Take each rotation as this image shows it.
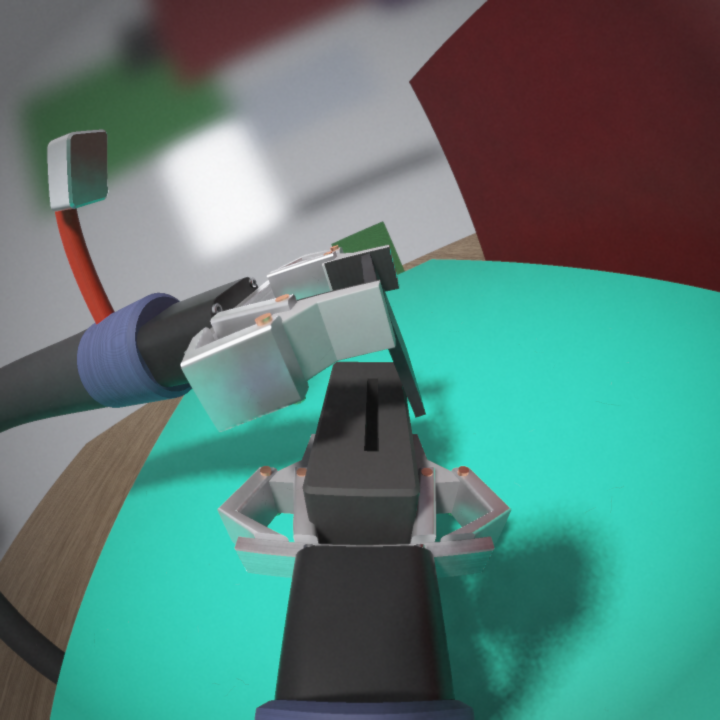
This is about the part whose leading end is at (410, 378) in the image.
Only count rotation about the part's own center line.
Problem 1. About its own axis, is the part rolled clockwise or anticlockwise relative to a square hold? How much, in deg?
anticlockwise, 8°
